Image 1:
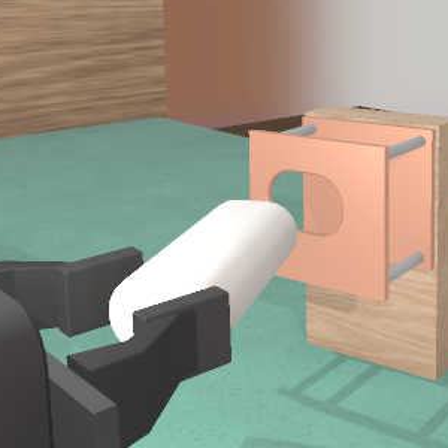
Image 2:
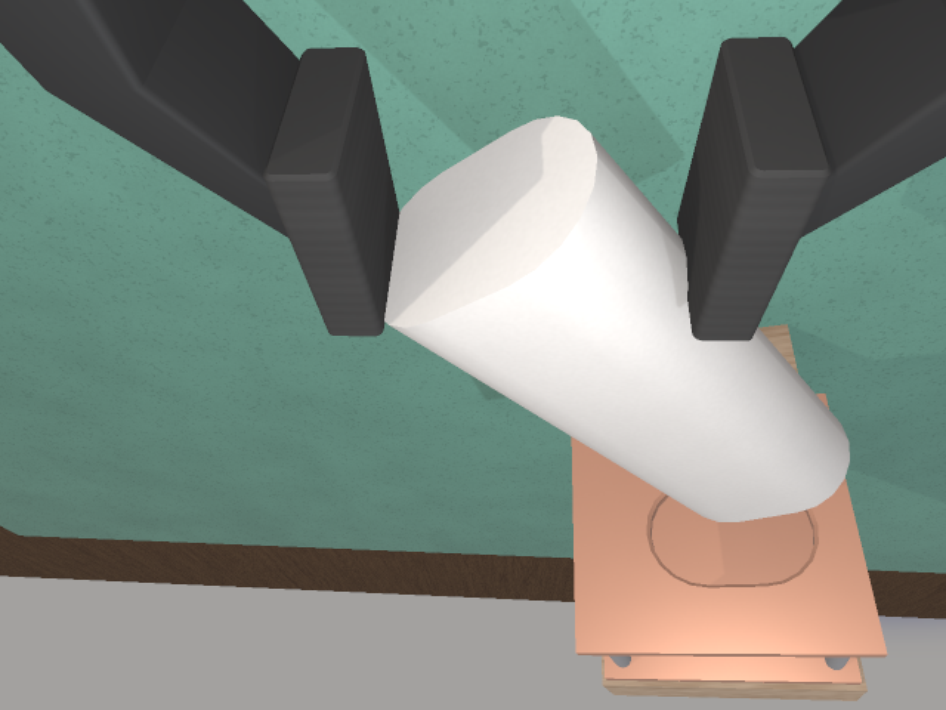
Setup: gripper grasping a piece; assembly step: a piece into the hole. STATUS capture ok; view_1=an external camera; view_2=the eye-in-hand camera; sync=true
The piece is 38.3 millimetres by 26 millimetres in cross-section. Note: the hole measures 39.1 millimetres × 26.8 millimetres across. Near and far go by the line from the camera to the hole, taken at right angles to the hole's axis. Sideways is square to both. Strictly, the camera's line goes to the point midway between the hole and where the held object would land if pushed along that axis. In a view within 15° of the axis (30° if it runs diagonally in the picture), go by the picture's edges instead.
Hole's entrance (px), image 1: (303, 203)
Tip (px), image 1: (252, 231)
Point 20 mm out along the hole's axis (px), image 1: (276, 214)
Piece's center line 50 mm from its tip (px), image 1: (215, 268)
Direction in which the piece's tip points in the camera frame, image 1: [0.27, -0.11, 0.96]
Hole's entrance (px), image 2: (729, 529)
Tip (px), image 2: (756, 460)
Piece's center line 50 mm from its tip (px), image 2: (649, 371)
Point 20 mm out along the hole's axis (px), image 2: (727, 501)
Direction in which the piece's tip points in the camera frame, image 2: [0.64, 0.41, 0.65]
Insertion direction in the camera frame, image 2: [0.32, 0.51, 0.80]
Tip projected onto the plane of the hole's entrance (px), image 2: (755, 502)
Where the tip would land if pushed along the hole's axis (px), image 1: (289, 215)
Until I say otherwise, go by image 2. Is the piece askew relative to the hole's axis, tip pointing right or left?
Right
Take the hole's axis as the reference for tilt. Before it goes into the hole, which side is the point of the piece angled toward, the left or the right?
It's angled toward the right.
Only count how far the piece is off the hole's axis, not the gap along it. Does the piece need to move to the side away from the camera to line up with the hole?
No
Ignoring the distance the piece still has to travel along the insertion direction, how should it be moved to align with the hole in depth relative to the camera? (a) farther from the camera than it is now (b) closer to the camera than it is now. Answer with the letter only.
b
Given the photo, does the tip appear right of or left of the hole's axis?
Right
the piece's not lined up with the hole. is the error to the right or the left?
to the right
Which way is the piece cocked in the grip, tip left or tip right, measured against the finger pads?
Right
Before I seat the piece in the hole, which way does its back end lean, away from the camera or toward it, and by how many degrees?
Toward the camera, by 4 degrees.
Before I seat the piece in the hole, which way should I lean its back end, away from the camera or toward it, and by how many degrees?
Away from the camera, by 4 degrees.
